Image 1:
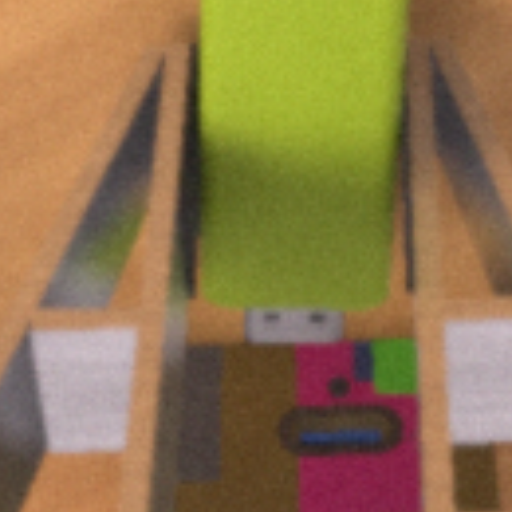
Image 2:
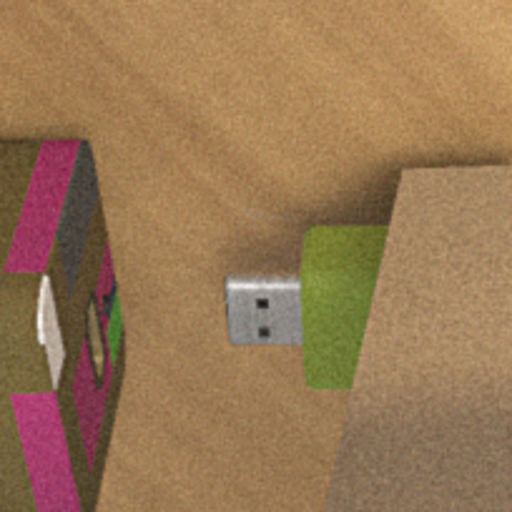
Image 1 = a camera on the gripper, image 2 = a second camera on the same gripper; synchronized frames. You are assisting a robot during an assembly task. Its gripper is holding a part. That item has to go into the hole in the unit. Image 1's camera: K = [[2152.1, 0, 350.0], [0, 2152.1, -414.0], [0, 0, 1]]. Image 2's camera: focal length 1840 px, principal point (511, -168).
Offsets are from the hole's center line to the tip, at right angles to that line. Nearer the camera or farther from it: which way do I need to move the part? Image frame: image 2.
Farther from it.
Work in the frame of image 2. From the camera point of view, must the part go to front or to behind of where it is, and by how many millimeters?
To behind, 2.9 mm
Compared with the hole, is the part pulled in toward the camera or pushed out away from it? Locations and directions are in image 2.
Pulled in
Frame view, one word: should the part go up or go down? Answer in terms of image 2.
down
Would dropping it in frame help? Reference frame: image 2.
Yes
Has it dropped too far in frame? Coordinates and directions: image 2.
No
